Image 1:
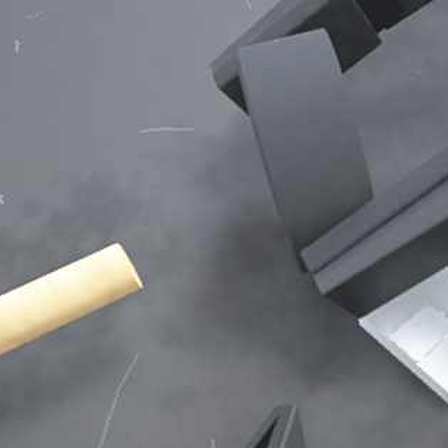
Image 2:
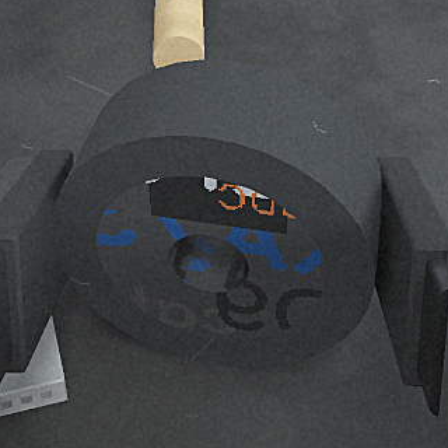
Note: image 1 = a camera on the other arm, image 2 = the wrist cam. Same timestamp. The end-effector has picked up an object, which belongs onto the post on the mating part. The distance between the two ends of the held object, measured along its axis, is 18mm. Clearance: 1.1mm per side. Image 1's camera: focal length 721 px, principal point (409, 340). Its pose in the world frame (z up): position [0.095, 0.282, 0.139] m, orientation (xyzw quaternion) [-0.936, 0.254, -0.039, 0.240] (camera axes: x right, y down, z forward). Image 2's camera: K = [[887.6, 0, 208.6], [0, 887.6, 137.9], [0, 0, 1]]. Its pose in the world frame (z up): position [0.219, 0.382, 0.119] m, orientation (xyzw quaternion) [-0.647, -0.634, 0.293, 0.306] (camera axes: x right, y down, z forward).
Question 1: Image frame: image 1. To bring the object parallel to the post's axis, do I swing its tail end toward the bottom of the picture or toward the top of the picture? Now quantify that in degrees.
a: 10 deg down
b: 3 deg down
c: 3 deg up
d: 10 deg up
d

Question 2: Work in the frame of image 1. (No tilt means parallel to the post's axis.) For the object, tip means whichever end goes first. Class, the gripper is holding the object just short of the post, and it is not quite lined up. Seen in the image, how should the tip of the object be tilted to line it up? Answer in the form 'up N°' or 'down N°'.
down 10°

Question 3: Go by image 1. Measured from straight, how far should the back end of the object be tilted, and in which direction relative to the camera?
9°, away from the camera

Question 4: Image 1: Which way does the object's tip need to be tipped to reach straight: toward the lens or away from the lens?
Toward the lens, by 9°.

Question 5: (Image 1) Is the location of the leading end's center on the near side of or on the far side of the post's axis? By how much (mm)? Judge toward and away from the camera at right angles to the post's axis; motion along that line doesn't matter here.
far side, 5.7 mm

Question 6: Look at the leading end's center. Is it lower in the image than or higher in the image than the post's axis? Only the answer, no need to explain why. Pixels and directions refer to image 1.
higher

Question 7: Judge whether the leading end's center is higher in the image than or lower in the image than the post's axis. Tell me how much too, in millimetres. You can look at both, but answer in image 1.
higher, 6.4 mm

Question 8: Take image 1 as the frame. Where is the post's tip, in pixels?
(130, 265)

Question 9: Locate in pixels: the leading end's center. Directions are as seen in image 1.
(268, 166)

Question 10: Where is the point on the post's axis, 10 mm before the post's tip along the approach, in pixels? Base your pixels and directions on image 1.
(177, 243)

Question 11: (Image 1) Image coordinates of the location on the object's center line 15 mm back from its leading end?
(337, 149)

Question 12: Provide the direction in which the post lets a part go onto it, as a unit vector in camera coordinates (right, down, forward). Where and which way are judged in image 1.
[-0.87, 0.46, -0.20]

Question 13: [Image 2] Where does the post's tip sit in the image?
(178, 58)

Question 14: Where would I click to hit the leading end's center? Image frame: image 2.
(232, 180)

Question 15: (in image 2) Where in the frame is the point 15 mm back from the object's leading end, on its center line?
(212, 248)

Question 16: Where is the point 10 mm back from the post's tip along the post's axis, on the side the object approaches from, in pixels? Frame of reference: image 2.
(178, 90)

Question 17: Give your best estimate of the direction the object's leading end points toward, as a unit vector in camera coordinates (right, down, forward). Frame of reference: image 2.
[0.21, -0.62, 0.75]

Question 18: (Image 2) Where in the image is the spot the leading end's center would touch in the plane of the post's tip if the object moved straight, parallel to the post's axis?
(224, 57)

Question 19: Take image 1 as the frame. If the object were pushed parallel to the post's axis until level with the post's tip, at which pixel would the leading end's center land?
(116, 235)
